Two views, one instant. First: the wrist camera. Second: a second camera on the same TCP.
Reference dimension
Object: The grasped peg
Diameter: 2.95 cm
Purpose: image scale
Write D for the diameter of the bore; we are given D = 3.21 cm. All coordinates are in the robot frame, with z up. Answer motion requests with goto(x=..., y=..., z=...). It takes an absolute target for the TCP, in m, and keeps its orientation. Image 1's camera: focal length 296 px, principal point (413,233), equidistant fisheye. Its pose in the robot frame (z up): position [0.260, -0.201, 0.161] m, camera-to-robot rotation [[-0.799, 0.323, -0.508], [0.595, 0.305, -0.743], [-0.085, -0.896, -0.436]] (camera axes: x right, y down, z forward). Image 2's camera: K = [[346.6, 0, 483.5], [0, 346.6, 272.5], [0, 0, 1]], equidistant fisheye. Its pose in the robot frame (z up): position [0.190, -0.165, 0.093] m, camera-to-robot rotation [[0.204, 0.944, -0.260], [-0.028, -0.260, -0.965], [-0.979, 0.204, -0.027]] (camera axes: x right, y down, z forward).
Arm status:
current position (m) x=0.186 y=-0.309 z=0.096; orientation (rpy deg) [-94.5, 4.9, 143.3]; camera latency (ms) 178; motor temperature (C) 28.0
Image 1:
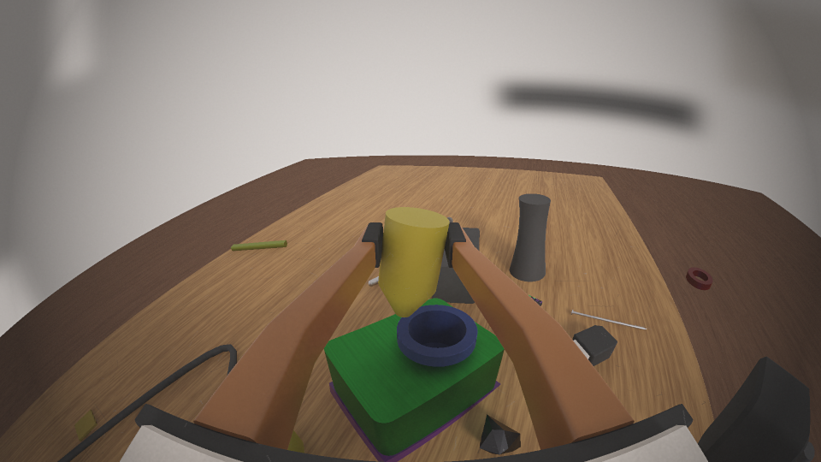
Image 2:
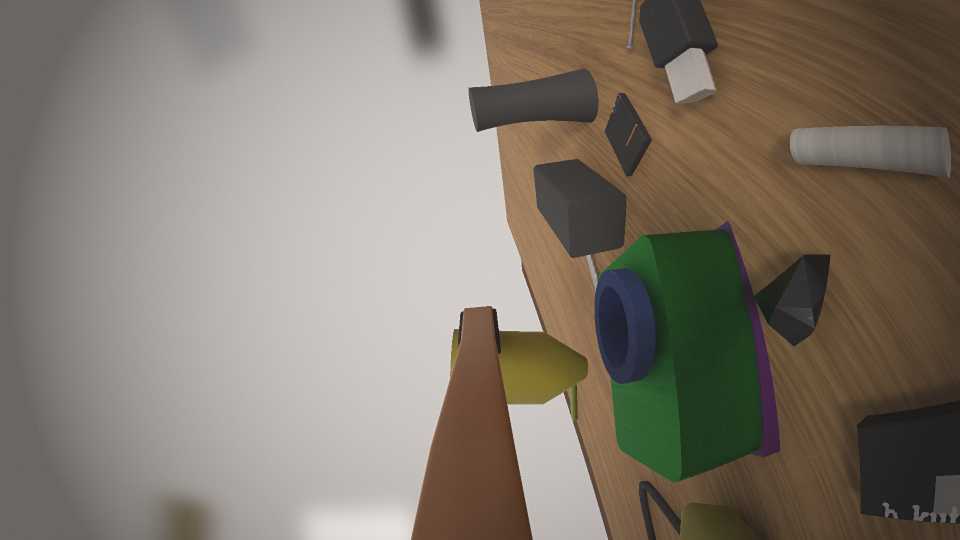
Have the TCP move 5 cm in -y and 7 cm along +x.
goto(x=0.256, y=-0.359, z=0.096)
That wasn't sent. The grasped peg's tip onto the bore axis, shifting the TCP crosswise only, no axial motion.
goto(x=0.172, y=-0.297, z=0.095)
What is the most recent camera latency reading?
178 ms
